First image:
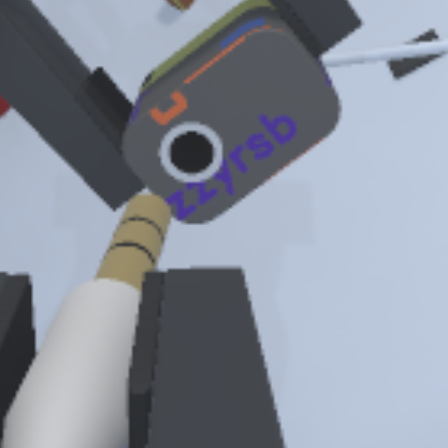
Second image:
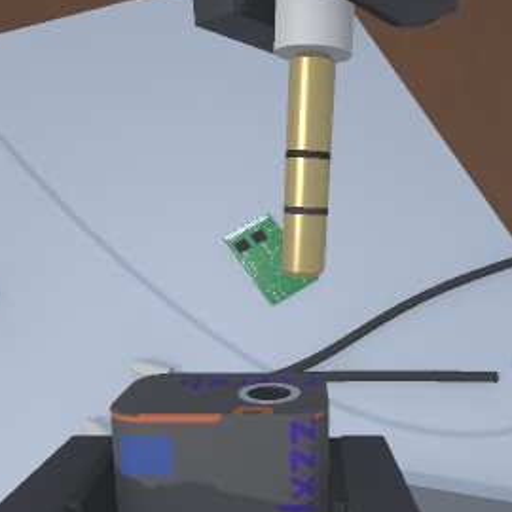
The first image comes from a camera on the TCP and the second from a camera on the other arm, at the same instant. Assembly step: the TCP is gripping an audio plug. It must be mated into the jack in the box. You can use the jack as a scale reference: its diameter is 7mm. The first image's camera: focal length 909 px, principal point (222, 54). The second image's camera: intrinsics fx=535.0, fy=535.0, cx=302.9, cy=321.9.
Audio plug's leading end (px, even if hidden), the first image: (148, 212)
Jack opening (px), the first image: (191, 152)
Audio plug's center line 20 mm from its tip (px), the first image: (123, 280)
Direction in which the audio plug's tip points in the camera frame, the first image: [0.07, -0.22, 0.97]
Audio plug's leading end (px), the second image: (302, 275)
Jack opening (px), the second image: (269, 392)
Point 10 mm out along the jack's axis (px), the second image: (268, 331)
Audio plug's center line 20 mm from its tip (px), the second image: (309, 133)
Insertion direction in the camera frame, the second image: [0.00, 0.98, 0.20]
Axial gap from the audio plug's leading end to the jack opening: 0.0187 m
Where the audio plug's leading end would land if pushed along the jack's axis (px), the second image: (302, 396)
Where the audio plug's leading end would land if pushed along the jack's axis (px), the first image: (159, 165)

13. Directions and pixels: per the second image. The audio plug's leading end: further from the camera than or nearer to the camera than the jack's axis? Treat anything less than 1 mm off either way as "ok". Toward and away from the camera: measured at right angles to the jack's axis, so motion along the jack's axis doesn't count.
Nearer

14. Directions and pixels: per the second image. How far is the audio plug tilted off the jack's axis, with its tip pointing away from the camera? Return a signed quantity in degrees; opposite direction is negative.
2

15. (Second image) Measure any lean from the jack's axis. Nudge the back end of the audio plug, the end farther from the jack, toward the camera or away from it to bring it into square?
Away from it

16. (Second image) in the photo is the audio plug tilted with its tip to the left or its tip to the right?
left

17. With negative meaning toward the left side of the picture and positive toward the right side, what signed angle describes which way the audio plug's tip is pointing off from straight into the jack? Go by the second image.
-3°

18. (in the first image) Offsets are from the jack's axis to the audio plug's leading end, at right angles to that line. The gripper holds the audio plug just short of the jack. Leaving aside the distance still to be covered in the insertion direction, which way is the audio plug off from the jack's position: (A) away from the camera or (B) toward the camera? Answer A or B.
A

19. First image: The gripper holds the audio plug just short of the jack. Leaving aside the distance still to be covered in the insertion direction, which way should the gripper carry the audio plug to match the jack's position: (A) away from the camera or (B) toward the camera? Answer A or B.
B

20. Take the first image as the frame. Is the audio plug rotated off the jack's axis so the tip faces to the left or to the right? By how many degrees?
3° right

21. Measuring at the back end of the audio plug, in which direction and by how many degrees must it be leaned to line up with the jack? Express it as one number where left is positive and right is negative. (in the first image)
-3°
